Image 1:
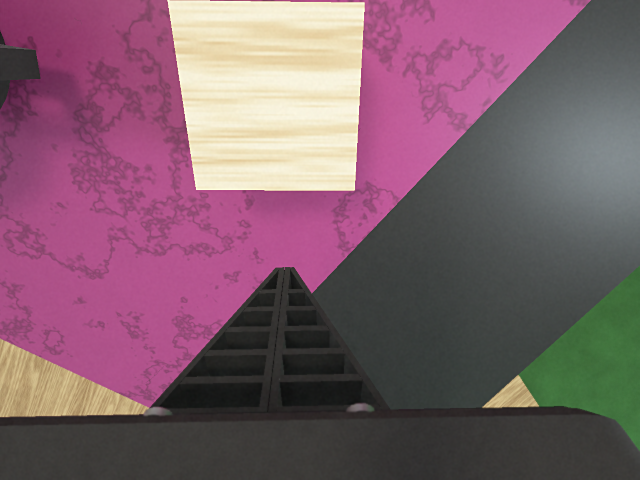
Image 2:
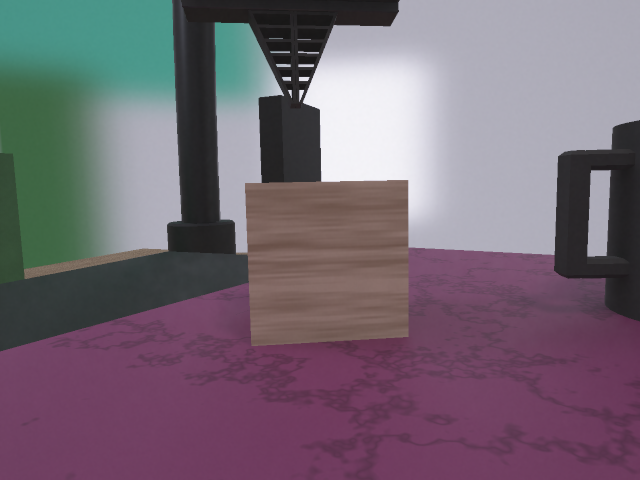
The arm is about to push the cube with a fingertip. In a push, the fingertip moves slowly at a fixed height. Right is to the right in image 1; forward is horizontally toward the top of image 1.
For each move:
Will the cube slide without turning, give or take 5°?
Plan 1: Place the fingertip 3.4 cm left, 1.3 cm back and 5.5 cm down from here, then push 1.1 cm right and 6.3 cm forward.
No
